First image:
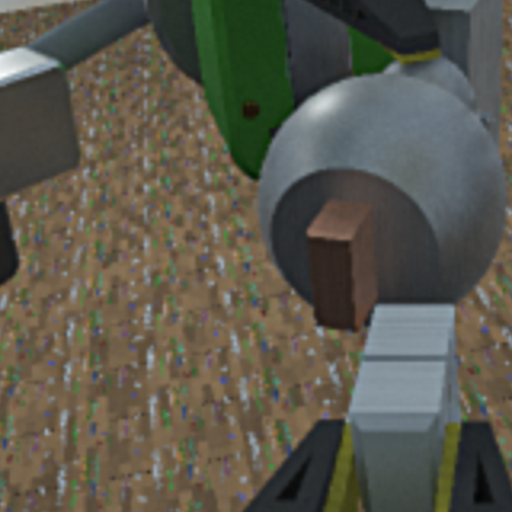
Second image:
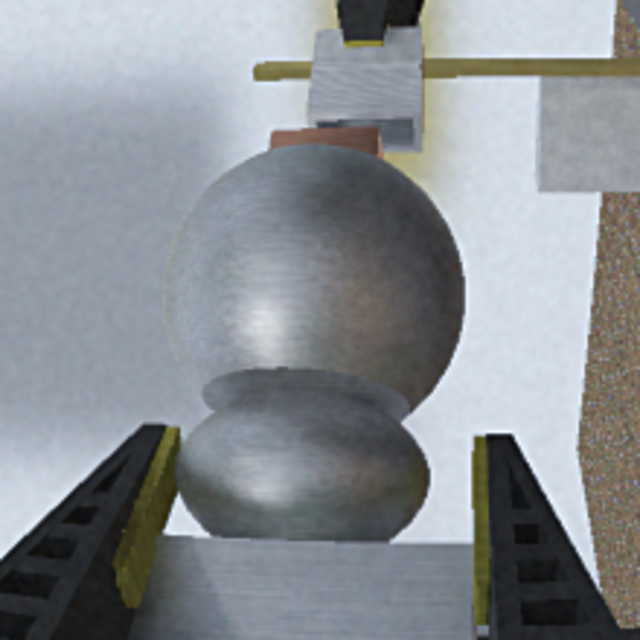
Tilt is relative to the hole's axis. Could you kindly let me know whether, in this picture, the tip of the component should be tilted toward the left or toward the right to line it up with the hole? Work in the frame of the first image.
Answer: The tip should be tilted toward the right.
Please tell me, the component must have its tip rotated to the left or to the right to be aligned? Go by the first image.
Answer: To the right.
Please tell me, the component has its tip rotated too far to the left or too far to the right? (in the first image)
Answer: Too far to the left.
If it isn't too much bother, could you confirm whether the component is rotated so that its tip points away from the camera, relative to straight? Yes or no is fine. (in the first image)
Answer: Yes
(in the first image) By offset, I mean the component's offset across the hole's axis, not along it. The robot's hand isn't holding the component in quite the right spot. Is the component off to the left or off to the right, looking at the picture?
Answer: It's off to the left.
